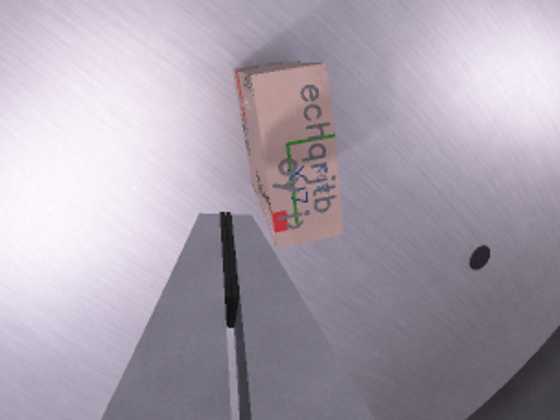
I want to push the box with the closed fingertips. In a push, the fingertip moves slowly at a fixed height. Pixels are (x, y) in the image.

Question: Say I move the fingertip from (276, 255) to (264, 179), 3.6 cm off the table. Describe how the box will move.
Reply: It slides, and turns clockwise by about 15° (seen from above).
